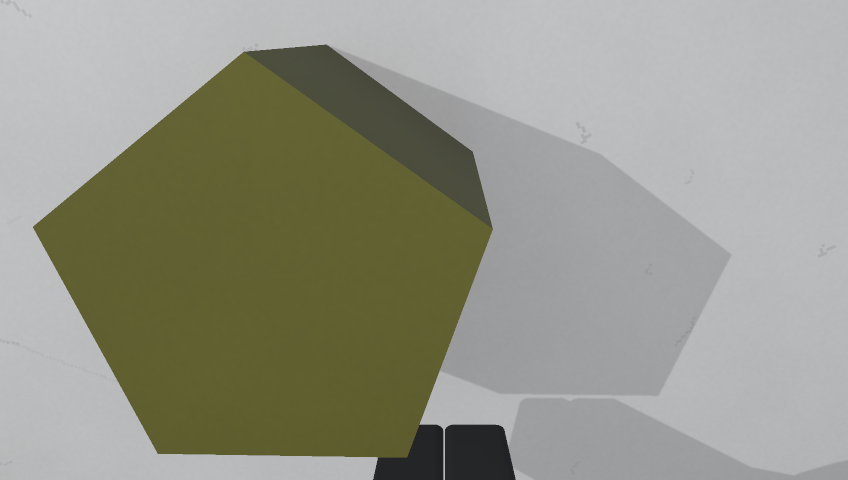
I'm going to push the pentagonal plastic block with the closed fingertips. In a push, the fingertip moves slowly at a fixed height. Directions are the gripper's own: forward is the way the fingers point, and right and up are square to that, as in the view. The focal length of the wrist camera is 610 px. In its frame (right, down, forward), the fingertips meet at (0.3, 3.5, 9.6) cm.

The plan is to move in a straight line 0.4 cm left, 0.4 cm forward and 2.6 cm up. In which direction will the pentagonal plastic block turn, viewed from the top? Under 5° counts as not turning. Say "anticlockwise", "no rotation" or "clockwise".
anticlockwise
